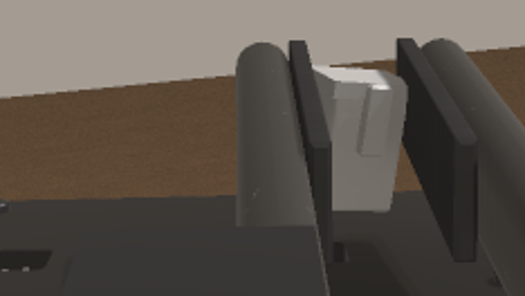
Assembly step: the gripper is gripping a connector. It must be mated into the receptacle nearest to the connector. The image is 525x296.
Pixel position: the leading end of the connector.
(341, 201)

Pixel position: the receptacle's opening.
(304, 252)

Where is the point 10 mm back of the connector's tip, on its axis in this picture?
(354, 119)

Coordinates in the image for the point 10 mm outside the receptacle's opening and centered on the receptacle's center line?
(302, 169)

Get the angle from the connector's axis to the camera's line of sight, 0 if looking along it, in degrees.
74

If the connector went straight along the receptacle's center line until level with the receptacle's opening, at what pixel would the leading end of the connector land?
(342, 252)

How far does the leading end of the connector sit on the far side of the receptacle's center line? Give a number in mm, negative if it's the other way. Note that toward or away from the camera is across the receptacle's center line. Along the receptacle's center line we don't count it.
+0.2

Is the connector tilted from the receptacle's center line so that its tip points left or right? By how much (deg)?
10 degrees left

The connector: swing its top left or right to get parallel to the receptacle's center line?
Left

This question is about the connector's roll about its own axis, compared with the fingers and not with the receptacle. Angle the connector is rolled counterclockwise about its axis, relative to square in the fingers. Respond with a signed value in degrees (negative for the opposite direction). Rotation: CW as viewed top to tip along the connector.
+23

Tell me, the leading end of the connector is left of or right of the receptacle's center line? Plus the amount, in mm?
4.6 mm right

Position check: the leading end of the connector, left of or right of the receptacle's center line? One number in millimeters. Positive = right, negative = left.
+4.6

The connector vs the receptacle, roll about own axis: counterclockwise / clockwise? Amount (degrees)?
23 degrees counterclockwise

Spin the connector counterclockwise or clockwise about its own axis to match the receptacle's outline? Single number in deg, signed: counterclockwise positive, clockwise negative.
-23

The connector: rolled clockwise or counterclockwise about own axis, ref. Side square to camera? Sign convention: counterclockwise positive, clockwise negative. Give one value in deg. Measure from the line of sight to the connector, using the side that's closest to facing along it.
+31

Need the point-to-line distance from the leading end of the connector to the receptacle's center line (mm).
4.6
